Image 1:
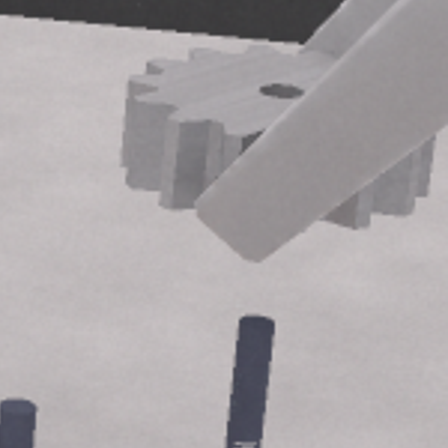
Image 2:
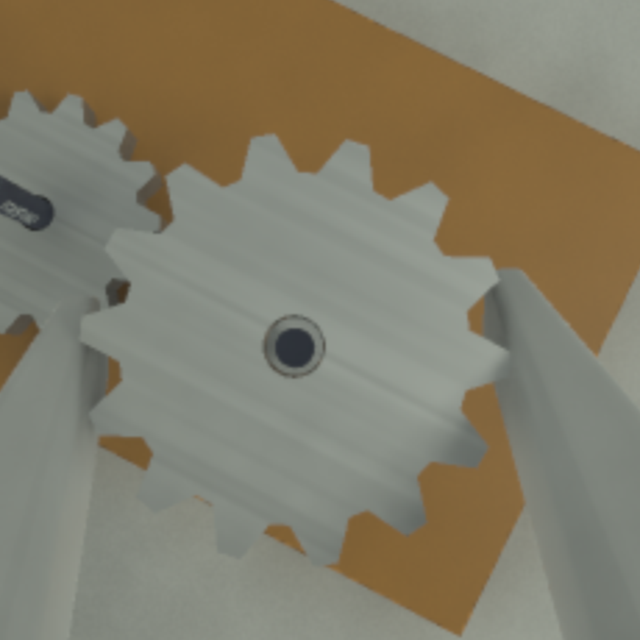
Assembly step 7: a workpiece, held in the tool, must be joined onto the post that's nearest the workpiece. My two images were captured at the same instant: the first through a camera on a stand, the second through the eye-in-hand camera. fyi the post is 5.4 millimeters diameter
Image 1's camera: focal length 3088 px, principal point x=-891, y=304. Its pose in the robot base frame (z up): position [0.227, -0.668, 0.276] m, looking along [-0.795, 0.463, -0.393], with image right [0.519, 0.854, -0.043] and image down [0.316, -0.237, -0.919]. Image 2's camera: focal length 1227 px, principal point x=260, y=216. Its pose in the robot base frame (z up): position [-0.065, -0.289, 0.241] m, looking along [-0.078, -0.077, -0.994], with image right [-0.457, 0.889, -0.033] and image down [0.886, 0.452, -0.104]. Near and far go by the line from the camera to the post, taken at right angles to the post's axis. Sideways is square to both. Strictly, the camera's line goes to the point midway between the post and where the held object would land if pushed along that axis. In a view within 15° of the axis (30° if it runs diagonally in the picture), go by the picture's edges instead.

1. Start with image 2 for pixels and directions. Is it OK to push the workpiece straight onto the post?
Yes. It's lined up and straight, so push it straight on.
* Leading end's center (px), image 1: x=271, y=178
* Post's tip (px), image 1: x=257, y=321
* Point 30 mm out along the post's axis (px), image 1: x=277, y=142
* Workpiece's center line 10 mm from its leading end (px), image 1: x=278, y=117
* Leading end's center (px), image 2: x=294, y=346
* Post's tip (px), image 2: x=295, y=347
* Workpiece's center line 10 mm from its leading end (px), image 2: x=294, y=346
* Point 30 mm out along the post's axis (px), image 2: x=293, y=348
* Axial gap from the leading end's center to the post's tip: 24.1 mm
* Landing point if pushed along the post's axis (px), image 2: x=295, y=346
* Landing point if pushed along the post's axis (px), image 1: x=255, y=321
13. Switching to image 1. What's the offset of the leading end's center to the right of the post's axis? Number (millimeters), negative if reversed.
-0.2
